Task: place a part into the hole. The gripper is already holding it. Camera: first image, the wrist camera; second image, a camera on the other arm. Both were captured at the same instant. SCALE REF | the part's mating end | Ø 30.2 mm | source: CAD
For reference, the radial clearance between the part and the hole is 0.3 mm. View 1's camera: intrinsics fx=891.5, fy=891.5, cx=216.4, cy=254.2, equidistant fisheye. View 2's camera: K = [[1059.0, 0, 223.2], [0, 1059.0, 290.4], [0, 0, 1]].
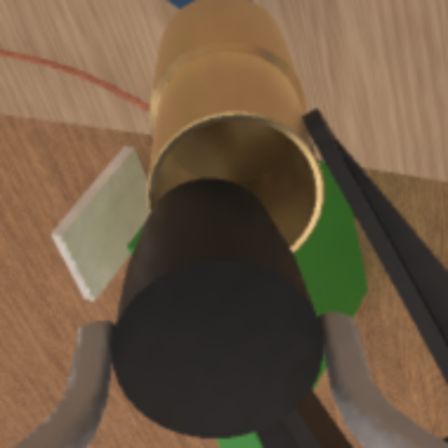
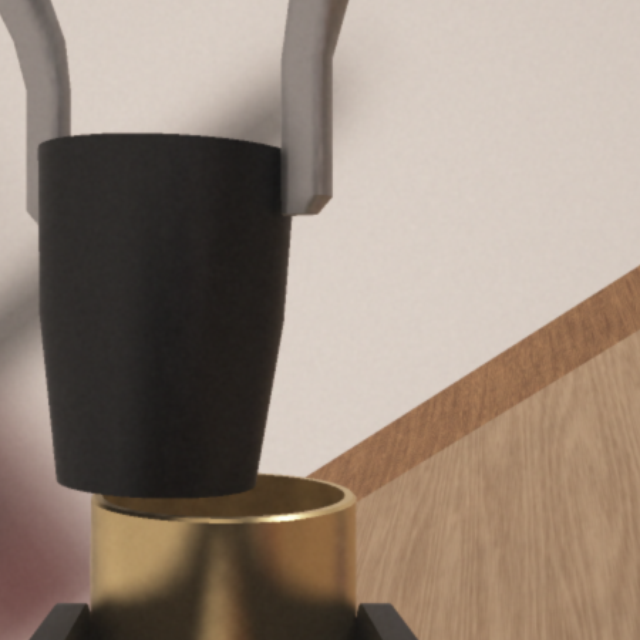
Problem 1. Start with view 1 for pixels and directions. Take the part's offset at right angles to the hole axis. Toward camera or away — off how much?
7.3 mm away from the camera.

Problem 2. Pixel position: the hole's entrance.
(235, 196)

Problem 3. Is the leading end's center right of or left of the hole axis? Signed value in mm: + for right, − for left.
-5.6

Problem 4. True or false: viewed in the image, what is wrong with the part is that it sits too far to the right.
False

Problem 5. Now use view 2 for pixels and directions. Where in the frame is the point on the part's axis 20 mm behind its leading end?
(162, 319)

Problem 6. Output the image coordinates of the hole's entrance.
(223, 492)

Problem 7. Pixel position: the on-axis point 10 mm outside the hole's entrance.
(223, 414)

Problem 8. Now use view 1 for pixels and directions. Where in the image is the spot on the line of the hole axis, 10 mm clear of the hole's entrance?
(238, 220)

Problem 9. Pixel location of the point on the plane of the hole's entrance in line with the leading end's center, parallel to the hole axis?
(208, 232)

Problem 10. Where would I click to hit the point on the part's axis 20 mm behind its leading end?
(212, 289)

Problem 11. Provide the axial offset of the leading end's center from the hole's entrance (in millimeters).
2.1

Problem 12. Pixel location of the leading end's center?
(208, 237)

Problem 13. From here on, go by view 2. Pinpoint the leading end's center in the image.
(156, 481)

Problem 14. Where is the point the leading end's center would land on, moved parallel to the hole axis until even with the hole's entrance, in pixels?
(156, 498)

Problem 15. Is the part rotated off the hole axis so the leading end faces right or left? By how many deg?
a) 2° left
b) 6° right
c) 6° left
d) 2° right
a

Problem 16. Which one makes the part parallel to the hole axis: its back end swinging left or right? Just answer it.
Left
